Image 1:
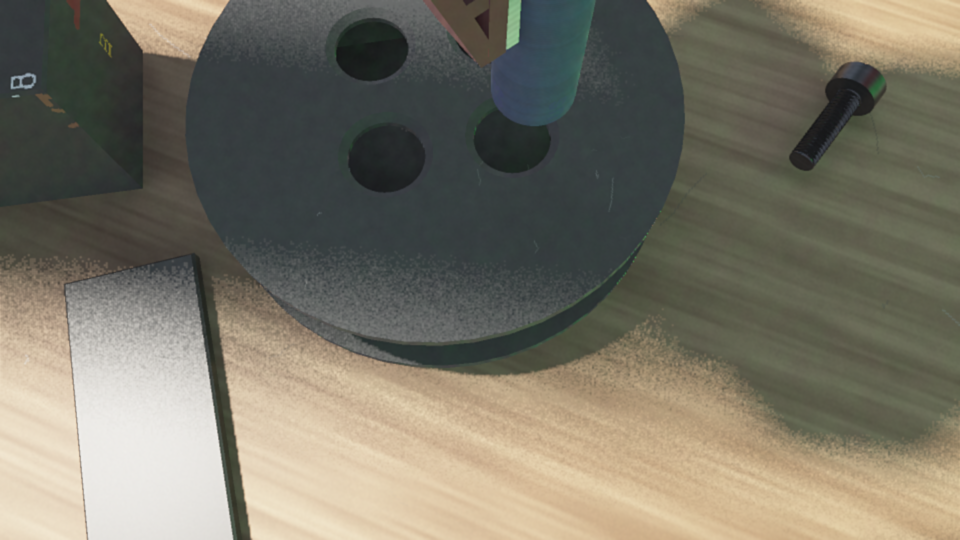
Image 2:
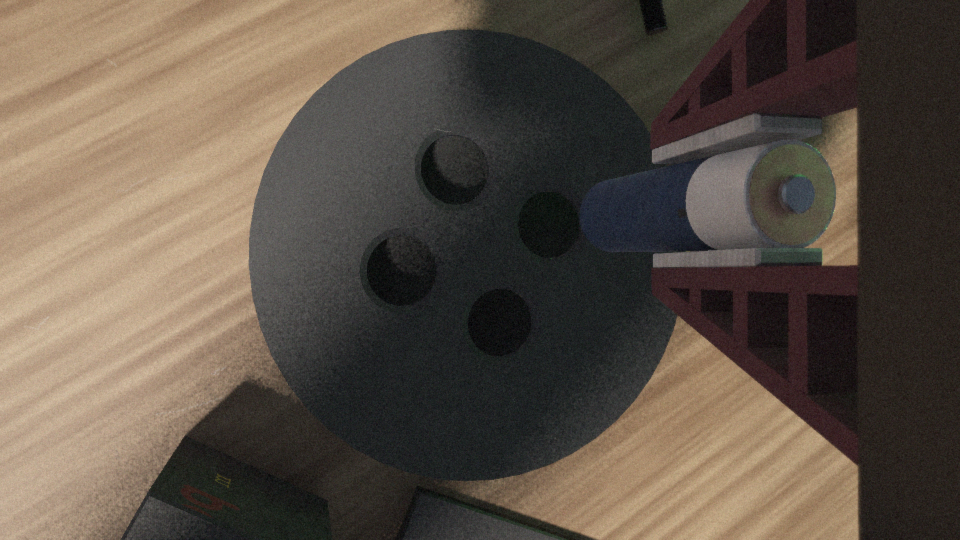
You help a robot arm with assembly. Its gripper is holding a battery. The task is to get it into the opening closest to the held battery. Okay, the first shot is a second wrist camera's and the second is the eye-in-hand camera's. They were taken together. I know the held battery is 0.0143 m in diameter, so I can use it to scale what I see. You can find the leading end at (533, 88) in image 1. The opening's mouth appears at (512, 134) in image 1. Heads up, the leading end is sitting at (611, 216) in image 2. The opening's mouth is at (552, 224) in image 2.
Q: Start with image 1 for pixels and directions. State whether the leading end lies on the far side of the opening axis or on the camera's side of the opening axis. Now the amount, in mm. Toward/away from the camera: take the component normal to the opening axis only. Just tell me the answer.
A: Camera's side, 2.9 mm
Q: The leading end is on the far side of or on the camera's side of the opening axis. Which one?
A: Camera's side
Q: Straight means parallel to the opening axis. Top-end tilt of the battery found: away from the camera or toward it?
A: The top end is tilted 2° toward the camera.
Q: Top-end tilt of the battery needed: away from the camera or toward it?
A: The top end needs tilting 2° away from the camera.
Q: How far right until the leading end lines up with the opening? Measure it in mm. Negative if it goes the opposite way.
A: -3.1
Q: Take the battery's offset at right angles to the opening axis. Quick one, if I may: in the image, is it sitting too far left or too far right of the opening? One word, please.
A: right
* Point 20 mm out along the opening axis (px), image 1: (515, 78)
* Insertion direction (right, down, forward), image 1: [0.01, 0.32, 0.95]
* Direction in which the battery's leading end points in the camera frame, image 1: [0.01, 0.29, 0.96]
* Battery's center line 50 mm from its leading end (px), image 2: (793, 194)
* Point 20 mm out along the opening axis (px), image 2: (588, 218)
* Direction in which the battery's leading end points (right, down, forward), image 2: [-0.28, -0.03, 0.96]
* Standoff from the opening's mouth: 21.9 mm
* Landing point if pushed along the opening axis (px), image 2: (569, 222)
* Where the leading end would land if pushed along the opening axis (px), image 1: (527, 149)
